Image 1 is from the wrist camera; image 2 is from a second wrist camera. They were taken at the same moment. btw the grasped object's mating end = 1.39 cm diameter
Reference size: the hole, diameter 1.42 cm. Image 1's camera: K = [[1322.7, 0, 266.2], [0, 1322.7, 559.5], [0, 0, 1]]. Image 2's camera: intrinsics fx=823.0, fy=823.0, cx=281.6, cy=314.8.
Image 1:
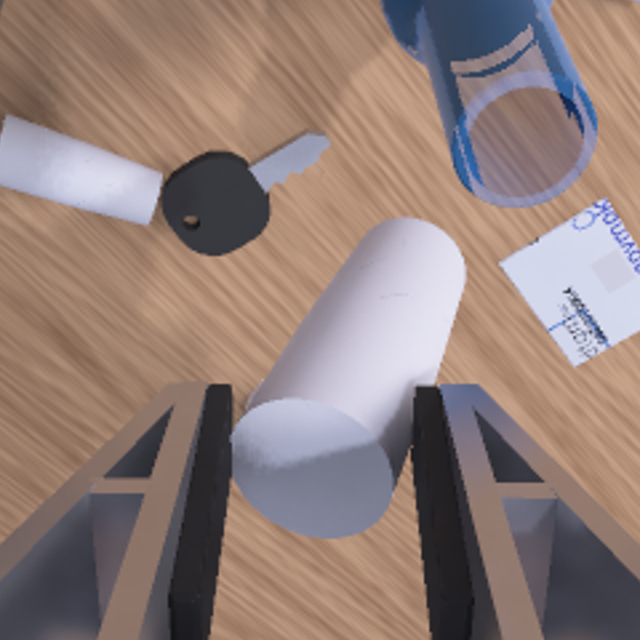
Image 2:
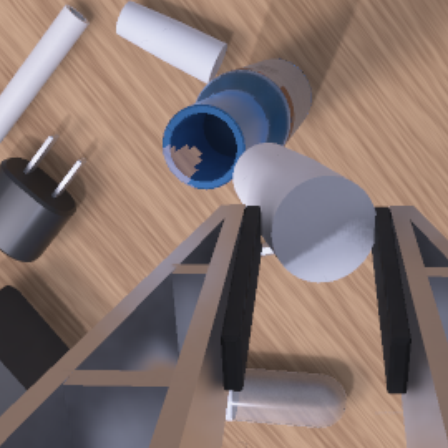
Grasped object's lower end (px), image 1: (409, 270)
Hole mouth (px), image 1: (524, 143)
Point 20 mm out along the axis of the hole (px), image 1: (555, 230)
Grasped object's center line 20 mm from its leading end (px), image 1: (357, 374)
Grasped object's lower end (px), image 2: (266, 177)
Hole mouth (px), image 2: (203, 147)
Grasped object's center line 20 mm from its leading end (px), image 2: (296, 204)
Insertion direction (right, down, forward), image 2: [0.11, -0.33, 0.94]
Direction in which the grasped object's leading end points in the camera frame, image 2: [-0.24, -0.35, 0.90]
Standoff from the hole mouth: 28.3 mm
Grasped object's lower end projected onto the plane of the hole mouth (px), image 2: (284, 153)
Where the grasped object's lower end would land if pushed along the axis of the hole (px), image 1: (384, 141)
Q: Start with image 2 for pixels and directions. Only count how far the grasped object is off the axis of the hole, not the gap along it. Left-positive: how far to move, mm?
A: 16.9 mm
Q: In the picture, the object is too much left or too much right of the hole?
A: Too much right
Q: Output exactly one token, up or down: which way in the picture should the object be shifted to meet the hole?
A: up
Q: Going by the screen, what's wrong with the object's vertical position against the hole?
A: It's low
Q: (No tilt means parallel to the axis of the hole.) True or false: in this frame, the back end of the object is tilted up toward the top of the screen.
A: False
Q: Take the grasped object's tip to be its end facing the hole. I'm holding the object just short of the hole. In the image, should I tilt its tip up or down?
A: Down
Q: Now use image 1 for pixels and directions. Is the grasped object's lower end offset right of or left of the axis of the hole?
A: Left
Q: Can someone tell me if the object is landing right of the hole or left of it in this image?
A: It's landing left of it.
